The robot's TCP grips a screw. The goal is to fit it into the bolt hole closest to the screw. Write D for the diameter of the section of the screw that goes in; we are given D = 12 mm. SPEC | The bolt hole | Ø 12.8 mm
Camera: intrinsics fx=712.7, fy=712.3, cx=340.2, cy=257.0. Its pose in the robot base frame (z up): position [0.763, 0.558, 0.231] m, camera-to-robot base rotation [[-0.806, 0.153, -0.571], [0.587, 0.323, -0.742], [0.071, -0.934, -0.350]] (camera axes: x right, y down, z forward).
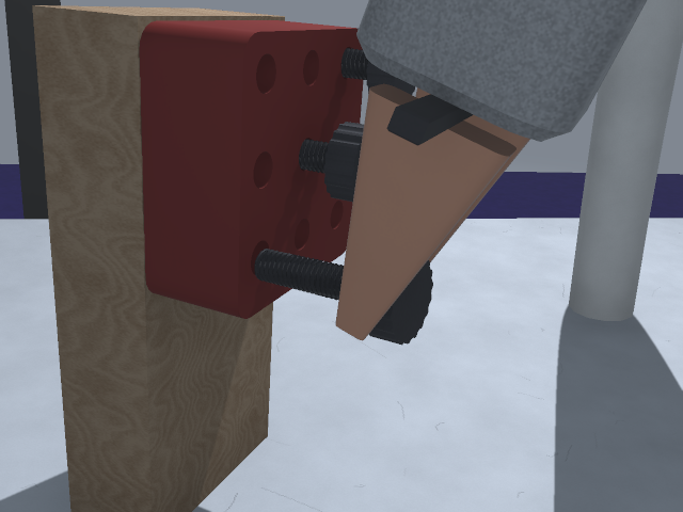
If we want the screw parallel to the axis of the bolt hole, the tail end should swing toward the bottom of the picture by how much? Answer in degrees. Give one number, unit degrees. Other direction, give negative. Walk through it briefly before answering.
Tip at (264,264)
50 mm back along its center line: (387,294)
If it were straight, that would be at (395,296)
The difference has a component of 0.8 px toward the top of the picture
At about 3.09 px/mm, that's 0.8 / 3.09 = 0.3 mm
Its tail end leans asin(0.3 / 50) = 0° that way
Answer: 0
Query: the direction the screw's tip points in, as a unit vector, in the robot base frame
[0.36, -0.93, -0.07]
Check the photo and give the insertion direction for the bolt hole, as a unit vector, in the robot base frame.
[0.49, -0.87, 0.00]
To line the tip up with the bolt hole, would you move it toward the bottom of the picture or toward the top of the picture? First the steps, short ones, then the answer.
Tip at (264,264), bolt hole at (260,257)
Gap along the axis ≈ 2.7 mm
Pushed straight in, it lands at (257,262)
Its miss has a component of 5.5 px toward the bottom of the picture
Scale that way ≈ 2.8 px/mm
Offset = 5.5 / 2.8 = 2.0 mm
Answer: up
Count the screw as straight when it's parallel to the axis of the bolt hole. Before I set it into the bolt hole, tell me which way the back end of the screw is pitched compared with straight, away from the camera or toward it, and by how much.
Toward the camera by 9°
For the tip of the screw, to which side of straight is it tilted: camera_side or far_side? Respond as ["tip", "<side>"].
["tip", "far_side"]
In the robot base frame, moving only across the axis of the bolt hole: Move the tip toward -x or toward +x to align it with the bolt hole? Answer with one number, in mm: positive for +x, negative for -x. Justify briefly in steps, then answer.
Move toward the bottom of the picture ≈ -2.0 mm, along [0.36, 0.20, -0.91]
Move further from the camera ≈ 1.1 mm, along [-0.80, -0.44, -0.41]
x: -2.0 × 0.36 + 1.1 × -0.8 = -1.6 mm
Answer: -1.6
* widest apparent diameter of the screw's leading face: 32 px
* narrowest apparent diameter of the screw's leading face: 19 px
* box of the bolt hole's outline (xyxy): [250, 240, 269, 275]
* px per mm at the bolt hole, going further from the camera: 1.3
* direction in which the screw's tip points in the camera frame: [-0.84, -0.18, 0.51]
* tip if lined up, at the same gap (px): (266,259)
